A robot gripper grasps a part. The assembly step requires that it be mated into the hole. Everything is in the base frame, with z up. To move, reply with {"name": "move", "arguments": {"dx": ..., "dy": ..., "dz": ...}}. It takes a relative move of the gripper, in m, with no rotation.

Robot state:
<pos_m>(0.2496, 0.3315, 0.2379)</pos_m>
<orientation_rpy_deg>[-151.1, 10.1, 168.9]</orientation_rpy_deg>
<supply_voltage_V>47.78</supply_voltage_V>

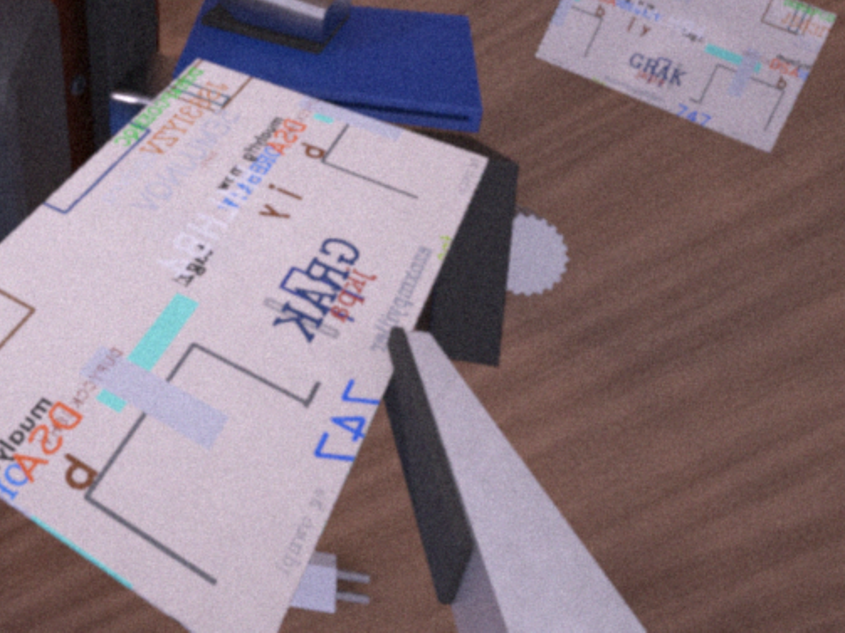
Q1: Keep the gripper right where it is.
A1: {"name": "move", "arguments": {"dx": 0.0000, "dy": 0.0000, "dz": 0.0000}}
